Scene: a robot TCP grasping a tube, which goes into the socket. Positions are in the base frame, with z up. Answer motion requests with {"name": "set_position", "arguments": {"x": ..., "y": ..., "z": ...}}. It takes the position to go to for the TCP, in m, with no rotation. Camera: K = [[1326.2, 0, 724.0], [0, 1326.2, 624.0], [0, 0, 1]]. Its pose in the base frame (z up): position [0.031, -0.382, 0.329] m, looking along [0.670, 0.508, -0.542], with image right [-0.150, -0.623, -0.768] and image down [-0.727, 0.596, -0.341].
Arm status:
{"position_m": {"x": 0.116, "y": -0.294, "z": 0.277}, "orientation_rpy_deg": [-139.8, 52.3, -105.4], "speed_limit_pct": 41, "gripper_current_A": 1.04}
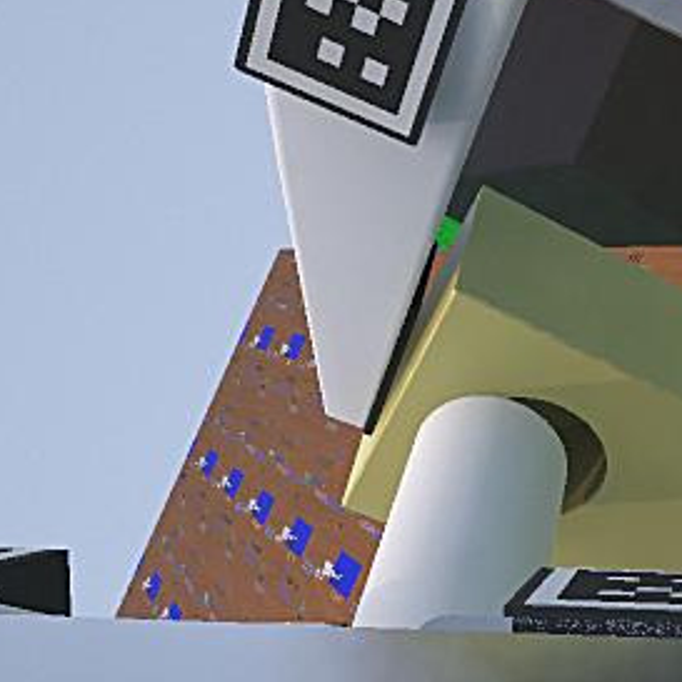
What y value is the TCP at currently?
-0.294
